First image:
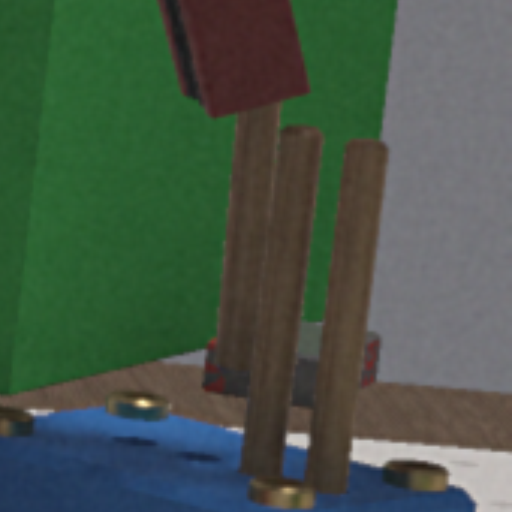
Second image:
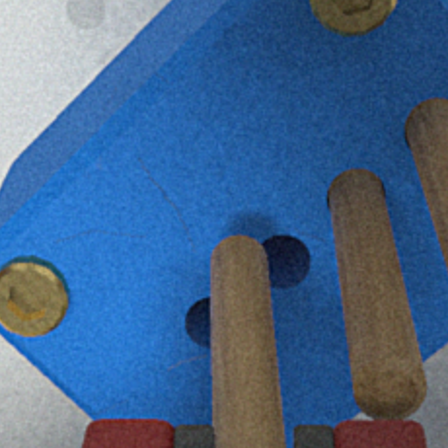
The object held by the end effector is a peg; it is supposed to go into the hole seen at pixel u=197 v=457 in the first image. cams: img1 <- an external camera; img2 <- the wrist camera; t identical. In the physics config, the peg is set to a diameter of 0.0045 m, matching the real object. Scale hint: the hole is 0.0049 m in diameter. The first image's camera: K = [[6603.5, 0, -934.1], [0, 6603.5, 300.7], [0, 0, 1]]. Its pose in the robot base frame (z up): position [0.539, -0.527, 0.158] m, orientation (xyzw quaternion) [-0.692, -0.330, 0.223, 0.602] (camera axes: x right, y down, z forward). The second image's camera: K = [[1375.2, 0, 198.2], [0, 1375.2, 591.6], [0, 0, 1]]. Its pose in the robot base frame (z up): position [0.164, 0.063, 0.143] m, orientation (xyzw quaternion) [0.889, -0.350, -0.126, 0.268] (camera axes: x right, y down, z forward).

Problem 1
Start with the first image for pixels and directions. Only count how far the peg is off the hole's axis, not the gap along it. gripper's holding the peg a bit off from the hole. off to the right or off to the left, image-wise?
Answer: to the right
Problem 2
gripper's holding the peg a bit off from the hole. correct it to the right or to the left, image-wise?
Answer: to the left
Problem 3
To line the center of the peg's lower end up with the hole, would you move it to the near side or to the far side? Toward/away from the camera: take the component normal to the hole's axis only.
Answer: Near side
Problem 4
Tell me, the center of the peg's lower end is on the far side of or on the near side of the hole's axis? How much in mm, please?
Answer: 4.3 mm to the far side
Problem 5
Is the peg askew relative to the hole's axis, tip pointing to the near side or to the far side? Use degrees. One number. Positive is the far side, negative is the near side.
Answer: 2
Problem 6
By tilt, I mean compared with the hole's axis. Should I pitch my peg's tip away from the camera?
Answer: No.
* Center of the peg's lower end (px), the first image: [235, 371]
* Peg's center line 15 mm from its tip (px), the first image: [247, 230]
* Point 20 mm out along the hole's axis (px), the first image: [220, 268]
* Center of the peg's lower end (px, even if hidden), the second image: [238, 259]
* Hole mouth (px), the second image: [282, 262]
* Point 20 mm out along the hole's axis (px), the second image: [286, 362]
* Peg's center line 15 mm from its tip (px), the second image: [243, 345]
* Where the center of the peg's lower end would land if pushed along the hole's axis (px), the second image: [239, 221]
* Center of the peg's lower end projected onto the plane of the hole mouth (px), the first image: [225, 453]
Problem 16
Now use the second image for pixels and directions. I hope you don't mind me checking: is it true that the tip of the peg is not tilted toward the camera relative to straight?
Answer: No
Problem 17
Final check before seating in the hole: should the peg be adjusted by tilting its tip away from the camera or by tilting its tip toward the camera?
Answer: It should be adjusted by tilting its tip 2° away from the camera.
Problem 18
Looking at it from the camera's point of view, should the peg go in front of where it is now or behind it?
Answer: behind
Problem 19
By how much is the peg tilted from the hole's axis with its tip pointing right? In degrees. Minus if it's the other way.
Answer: -2
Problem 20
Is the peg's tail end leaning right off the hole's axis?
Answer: Yes
